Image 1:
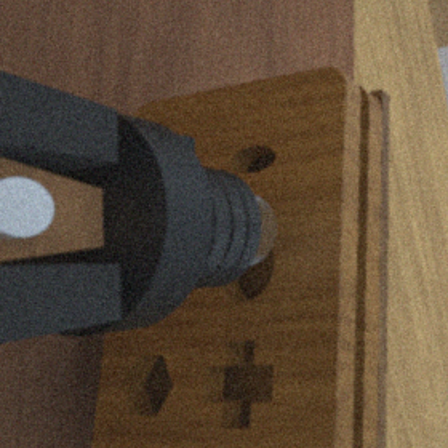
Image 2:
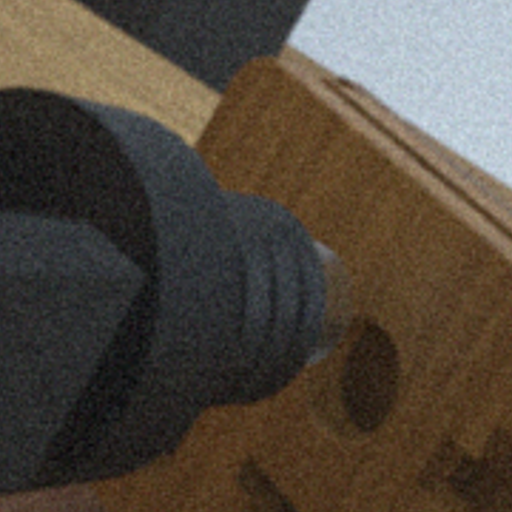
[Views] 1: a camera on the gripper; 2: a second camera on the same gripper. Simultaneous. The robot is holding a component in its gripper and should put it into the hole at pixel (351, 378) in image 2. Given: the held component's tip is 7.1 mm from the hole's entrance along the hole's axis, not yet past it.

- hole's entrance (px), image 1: (245, 267)
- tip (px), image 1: (249, 230)
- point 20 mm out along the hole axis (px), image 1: (179, 257)
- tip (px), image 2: (303, 302)
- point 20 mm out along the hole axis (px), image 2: (225, 372)
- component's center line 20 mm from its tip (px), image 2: (179, 296)
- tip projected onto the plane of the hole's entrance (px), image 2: (343, 307)
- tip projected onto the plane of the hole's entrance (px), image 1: (269, 235)

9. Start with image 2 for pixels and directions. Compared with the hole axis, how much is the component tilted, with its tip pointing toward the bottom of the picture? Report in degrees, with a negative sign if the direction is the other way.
-4

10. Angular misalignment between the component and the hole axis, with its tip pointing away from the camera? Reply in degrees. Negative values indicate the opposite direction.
7

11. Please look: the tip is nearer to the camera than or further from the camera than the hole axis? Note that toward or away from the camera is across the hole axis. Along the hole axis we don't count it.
further

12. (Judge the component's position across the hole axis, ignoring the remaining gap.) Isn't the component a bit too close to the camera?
No

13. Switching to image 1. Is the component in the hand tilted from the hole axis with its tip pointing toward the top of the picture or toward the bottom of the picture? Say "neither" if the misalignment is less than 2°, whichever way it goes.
up

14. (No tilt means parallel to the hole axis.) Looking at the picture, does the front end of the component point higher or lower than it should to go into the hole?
higher

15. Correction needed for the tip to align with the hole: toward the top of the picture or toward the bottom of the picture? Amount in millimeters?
down, 9.3 mm

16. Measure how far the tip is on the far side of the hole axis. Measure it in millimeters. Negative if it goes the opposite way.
-4.9
